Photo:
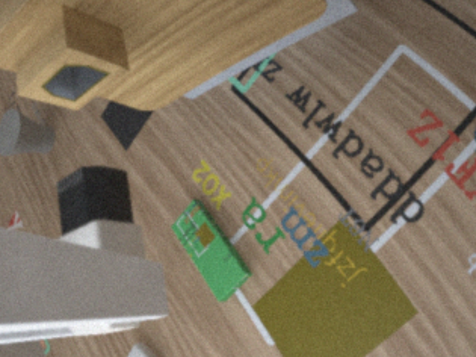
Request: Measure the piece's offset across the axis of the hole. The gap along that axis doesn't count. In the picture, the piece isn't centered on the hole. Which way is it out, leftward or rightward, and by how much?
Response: Rightward, 1 mm
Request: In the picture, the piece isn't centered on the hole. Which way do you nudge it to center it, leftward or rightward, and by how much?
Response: Leftward, 1 mm
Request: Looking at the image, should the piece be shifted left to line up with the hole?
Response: Yes
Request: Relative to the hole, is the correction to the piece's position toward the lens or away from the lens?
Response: Away from the lens
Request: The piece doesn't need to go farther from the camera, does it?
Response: Yes, it does.
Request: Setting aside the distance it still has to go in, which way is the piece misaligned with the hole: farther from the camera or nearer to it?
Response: Nearer
